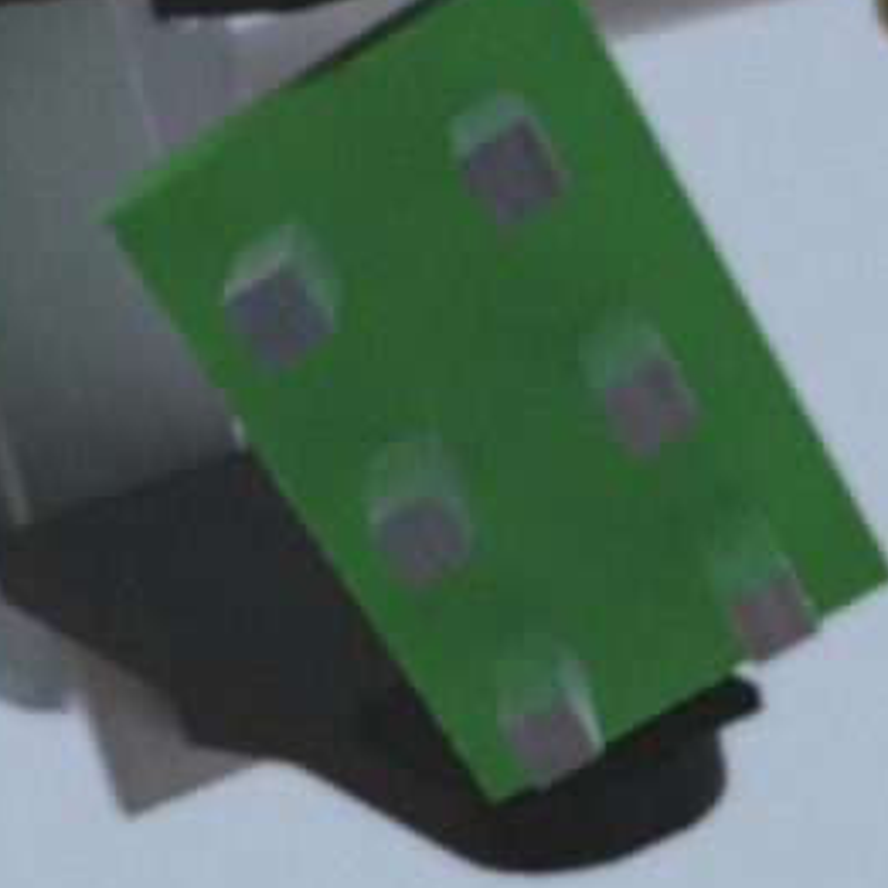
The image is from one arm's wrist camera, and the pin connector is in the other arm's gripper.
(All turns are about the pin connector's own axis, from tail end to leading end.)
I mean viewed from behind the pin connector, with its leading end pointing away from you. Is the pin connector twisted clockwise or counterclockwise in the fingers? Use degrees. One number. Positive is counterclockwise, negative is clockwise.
-18
